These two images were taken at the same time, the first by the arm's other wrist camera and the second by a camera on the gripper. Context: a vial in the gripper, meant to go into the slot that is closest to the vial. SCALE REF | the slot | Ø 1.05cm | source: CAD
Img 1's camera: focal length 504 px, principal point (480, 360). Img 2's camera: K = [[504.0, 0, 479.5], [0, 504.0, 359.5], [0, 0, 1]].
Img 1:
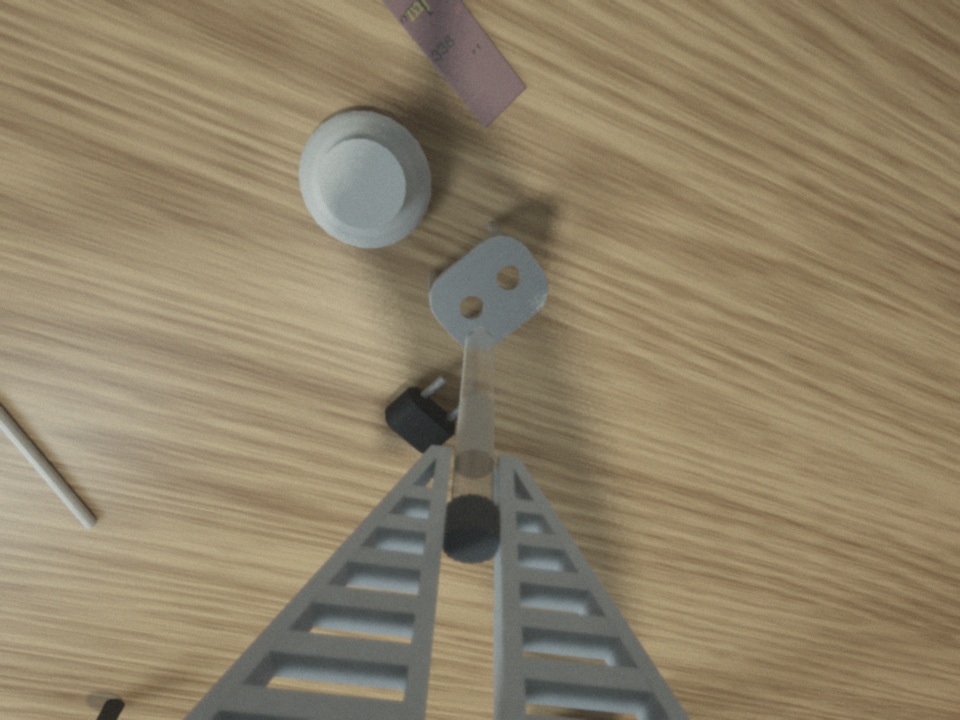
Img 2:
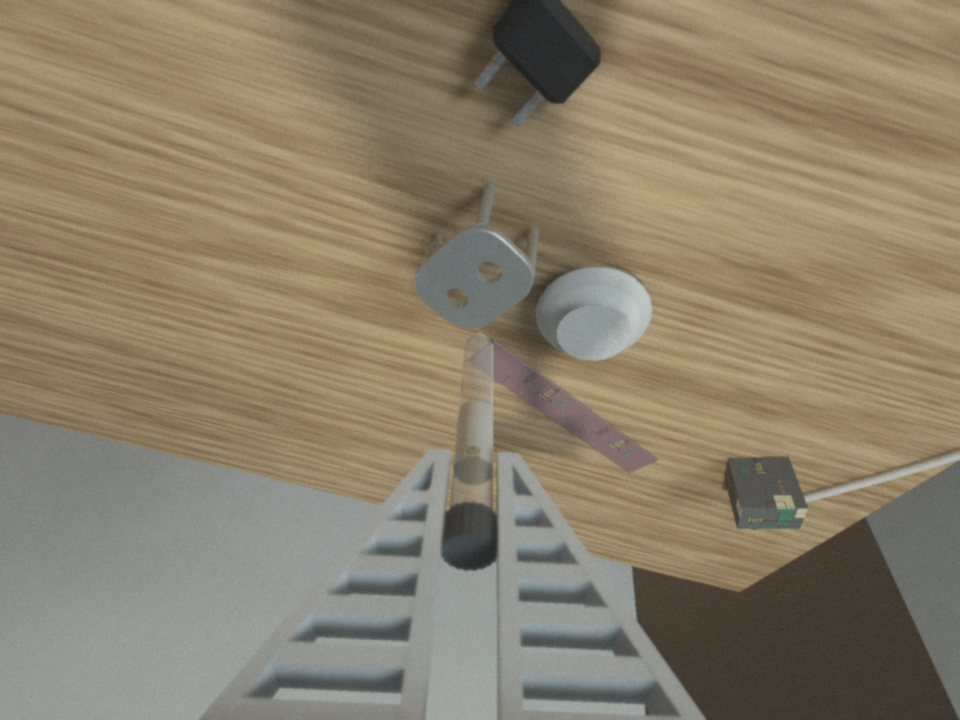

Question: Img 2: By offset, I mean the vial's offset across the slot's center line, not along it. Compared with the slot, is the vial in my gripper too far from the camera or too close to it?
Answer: It's too far from the camera.

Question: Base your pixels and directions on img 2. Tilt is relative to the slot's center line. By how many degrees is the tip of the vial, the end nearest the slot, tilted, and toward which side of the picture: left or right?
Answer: 4.1° to the left

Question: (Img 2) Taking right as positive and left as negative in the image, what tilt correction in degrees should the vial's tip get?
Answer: 4.1°

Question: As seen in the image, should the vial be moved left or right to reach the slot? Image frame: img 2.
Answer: Left

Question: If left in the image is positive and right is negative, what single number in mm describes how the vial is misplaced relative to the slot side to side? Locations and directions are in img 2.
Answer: -1.0 mm

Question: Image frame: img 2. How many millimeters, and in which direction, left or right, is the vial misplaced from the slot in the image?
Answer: 1.0 mm, right

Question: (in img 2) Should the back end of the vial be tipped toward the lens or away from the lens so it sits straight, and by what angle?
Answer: Away from the lens, 11.6°
